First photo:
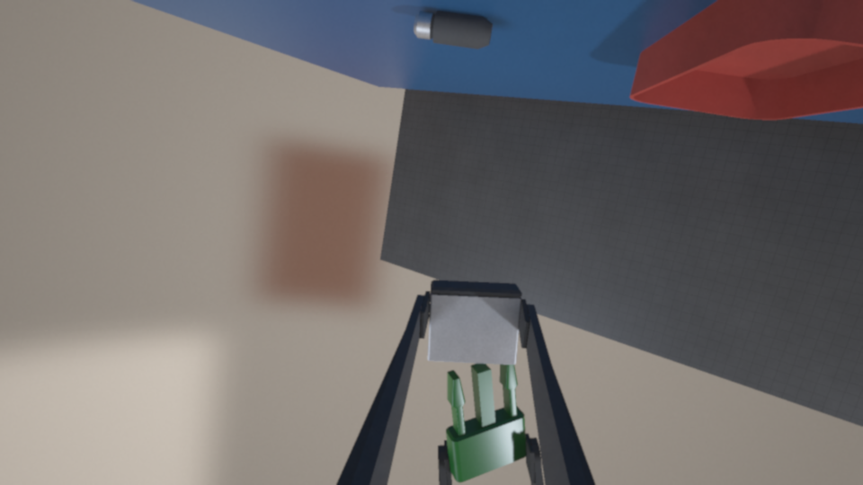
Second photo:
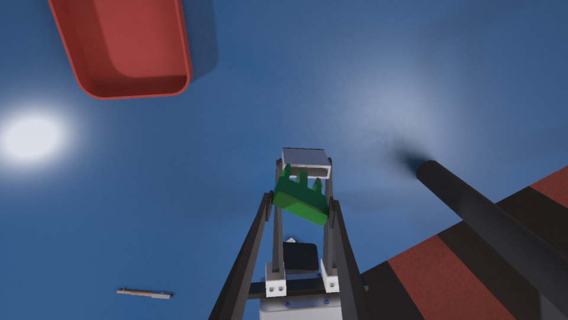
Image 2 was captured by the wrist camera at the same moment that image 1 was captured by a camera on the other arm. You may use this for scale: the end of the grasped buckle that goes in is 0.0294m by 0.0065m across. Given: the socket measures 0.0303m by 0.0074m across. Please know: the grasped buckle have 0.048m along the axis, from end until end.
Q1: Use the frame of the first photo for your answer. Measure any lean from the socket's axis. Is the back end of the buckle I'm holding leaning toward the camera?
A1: No.
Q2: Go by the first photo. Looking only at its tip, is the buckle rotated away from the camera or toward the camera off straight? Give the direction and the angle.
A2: Toward the camera, 6°
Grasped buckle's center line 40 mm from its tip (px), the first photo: (487, 448)
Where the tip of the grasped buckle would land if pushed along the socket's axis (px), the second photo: (301, 172)
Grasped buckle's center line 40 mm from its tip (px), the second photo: (300, 202)
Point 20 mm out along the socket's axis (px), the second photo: (311, 186)
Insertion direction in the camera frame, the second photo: [-0.06, -0.46, 0.89]
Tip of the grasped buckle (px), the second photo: (302, 174)
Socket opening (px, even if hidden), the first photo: (470, 356)
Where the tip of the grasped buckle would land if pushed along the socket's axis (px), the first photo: (481, 357)
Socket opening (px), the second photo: (307, 171)
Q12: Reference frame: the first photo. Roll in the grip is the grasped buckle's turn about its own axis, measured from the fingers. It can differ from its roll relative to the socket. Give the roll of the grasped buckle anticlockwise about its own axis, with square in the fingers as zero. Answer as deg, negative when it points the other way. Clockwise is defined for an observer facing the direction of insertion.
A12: -21
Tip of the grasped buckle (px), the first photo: (480, 366)
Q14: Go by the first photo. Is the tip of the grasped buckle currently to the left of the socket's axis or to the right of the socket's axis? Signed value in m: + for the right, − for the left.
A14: +0.004
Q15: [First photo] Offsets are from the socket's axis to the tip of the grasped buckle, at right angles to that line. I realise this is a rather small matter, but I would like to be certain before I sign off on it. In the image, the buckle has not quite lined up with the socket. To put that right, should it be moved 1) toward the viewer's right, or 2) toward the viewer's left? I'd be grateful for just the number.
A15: 2
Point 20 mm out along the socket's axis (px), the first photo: (467, 402)
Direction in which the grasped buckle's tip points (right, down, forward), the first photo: [-0.11, -0.95, -0.29]
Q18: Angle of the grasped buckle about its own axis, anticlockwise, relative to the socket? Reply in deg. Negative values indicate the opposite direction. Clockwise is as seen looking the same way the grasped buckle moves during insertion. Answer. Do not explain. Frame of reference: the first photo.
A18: -21
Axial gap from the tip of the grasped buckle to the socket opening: 0.004 m
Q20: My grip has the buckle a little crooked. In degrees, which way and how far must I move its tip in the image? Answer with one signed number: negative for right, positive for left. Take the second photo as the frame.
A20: 6°
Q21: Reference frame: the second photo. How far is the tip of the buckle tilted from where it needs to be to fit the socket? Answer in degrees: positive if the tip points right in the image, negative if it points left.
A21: +6°
